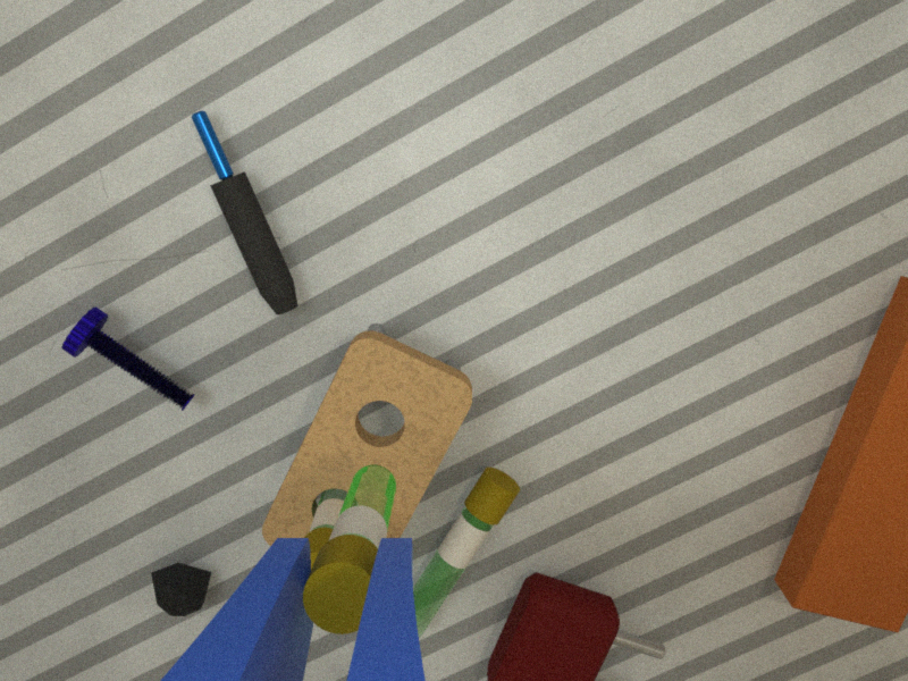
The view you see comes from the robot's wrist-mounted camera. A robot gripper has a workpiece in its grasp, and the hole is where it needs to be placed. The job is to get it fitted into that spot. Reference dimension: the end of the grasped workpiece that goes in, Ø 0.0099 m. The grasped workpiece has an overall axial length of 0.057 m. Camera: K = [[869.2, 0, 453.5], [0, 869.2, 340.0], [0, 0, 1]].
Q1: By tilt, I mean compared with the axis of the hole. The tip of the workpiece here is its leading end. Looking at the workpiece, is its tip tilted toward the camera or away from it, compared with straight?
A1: away
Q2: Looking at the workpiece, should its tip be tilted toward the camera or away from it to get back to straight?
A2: toward
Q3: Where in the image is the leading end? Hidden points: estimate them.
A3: [374, 485]
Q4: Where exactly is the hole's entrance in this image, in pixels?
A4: [379, 424]
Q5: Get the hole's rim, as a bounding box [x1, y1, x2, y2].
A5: [355, 400, 404, 447]
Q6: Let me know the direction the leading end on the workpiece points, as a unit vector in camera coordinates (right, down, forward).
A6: [0.00, -0.14, 0.99]
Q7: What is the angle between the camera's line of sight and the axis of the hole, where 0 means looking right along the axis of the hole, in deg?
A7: 22
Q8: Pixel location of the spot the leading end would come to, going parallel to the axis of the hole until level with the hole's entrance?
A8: [386, 425]
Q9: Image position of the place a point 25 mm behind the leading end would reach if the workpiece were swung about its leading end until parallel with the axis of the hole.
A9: [362, 542]
